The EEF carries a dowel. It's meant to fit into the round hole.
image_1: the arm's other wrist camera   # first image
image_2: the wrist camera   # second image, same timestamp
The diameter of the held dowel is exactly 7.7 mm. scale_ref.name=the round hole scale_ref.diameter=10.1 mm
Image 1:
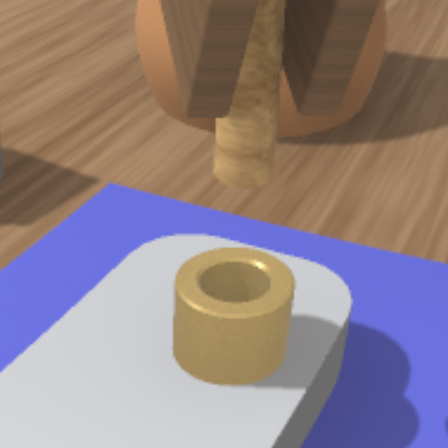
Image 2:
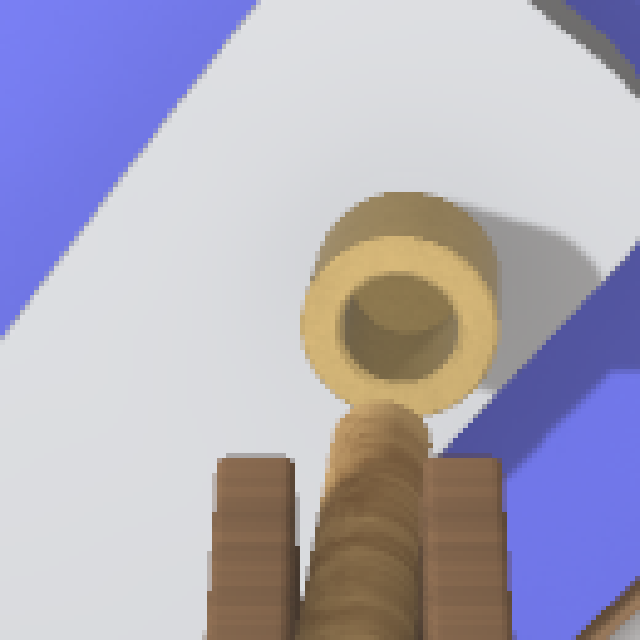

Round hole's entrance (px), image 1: (235, 278)
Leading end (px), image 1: (243, 171)
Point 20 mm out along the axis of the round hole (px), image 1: (242, 154)
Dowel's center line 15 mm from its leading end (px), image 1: (249, 66)
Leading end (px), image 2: (381, 444)
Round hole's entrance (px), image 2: (399, 331)
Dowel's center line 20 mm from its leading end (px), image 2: (361, 596)
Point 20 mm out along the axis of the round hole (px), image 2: (383, 433)
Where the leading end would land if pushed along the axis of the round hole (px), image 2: (396, 350)
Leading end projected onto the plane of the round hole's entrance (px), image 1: (236, 286)

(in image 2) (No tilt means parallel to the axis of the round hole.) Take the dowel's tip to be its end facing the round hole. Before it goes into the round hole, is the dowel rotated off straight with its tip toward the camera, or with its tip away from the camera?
It's rotated with its tip toward the camera.

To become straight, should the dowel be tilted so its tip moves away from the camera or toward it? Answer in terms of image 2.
It should be tilted so its tip moves away from the camera.

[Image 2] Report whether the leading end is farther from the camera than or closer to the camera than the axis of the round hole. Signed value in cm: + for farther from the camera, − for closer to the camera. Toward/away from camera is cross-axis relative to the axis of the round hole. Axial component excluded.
0.18

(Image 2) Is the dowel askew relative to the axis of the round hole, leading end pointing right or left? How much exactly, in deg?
Left, 1°

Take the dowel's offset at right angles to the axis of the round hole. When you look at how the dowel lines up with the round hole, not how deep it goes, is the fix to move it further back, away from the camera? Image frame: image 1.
Yes

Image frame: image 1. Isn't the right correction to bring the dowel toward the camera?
No
